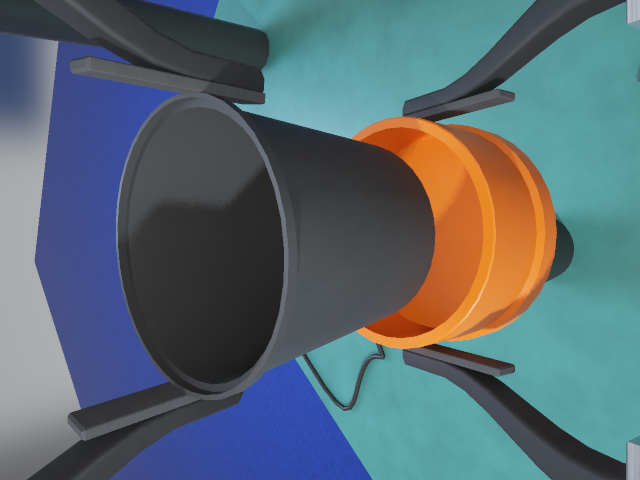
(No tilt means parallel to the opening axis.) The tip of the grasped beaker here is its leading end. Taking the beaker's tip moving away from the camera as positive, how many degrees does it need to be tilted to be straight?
-6°

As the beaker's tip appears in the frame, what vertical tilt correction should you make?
Tip tilted down

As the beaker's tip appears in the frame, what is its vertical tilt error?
Tip tilted up
